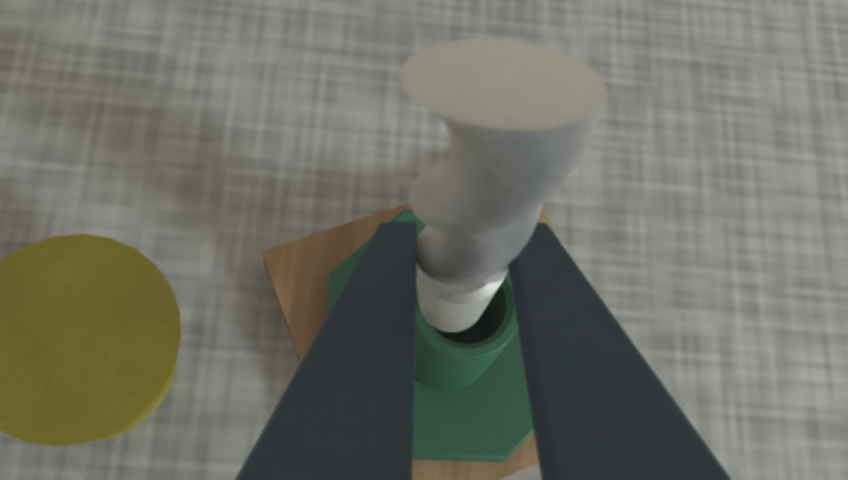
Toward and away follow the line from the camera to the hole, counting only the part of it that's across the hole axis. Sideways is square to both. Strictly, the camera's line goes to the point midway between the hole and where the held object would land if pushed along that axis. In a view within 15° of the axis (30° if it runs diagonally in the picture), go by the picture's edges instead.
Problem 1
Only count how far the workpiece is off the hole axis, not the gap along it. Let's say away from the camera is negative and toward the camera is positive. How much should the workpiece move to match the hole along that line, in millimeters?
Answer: -2.4 mm
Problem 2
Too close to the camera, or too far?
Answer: Too close.
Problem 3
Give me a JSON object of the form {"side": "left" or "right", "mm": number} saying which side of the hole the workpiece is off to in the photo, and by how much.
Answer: {"side": "left", "mm": 2.7}
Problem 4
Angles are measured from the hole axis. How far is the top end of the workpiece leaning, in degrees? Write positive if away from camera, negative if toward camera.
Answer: -12°
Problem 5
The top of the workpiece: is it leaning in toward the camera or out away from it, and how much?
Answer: In toward the camera, 12 degrees
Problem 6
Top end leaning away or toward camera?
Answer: toward
